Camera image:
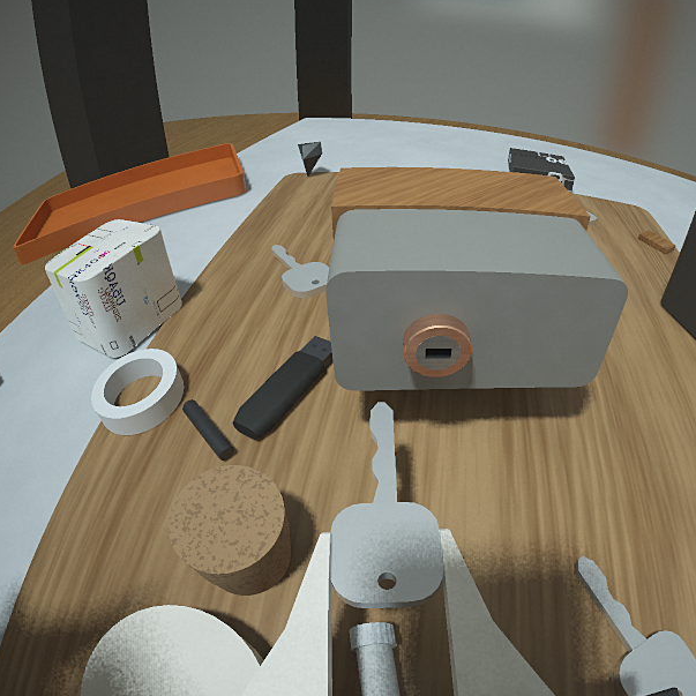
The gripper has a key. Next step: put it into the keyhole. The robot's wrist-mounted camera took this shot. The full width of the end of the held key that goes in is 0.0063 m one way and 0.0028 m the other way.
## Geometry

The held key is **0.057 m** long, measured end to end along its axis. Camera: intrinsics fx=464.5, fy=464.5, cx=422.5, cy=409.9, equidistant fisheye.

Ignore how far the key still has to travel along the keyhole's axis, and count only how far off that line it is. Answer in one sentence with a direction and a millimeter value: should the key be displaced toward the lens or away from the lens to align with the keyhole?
It should be displaced 12.4 mm toward the lens.
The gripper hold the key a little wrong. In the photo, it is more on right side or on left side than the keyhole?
Left side
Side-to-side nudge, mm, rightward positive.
16.7 mm
